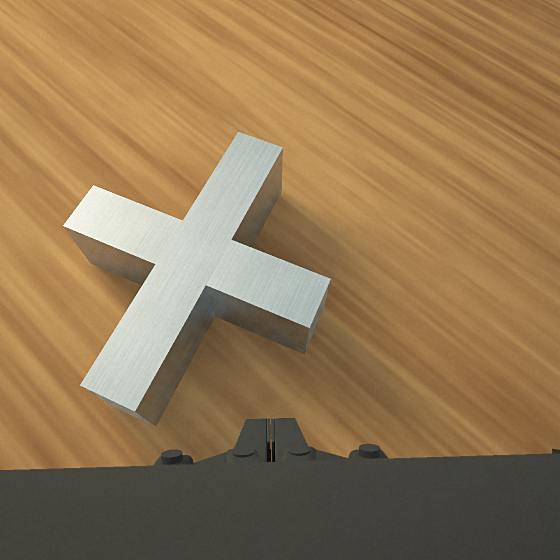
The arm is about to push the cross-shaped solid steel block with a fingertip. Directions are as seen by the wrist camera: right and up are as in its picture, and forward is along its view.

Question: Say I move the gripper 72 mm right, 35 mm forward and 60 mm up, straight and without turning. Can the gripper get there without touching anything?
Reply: Yes.

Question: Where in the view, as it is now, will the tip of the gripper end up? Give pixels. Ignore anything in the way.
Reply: [474, 239]

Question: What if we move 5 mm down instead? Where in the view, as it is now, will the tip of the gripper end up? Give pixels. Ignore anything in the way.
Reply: [270, 457]

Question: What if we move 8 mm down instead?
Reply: [270, 470]

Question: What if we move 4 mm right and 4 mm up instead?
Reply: [286, 428]

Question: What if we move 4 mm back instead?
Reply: [270, 446]
